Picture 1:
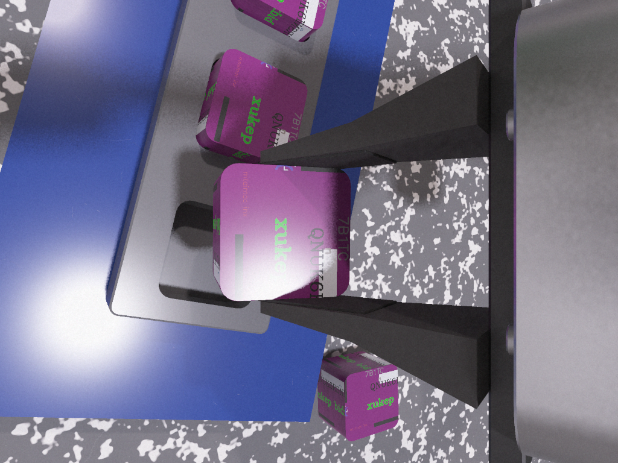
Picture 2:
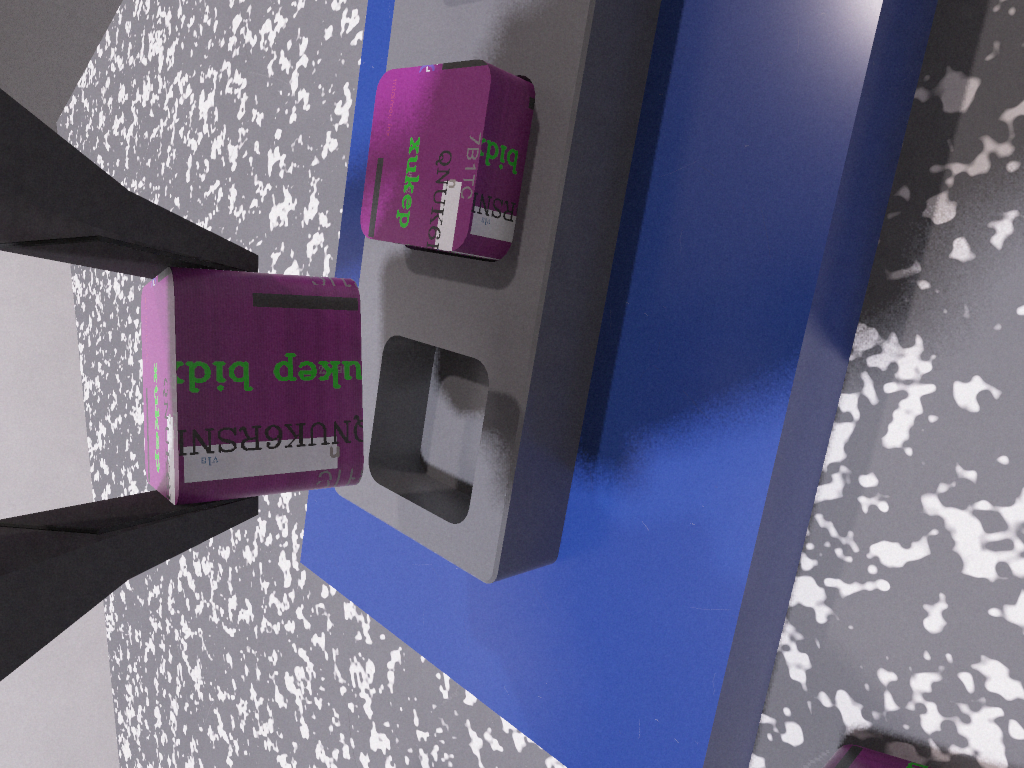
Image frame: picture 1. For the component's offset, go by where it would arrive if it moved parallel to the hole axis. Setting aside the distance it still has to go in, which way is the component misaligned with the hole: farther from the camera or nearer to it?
Farther

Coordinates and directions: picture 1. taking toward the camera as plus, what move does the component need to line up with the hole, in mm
+6.7 mm

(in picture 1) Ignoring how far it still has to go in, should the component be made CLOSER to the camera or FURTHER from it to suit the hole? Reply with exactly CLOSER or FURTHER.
CLOSER

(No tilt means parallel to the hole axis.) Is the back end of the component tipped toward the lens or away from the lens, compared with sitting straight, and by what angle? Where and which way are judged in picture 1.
Toward the lens, 12°

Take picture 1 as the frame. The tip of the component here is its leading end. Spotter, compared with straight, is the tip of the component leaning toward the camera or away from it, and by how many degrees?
Away from the camera, 12°

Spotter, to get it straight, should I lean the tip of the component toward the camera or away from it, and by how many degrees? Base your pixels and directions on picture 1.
Toward the camera, 12°

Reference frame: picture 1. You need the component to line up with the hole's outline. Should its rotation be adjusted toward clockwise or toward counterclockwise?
It should be adjusted toward clockwise.

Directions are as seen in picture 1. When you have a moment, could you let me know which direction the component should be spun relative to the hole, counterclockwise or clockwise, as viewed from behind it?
Clockwise

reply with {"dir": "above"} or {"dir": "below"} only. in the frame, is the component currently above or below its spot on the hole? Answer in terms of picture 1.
{"dir": "above"}

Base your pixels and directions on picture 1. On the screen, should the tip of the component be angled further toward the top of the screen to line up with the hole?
No
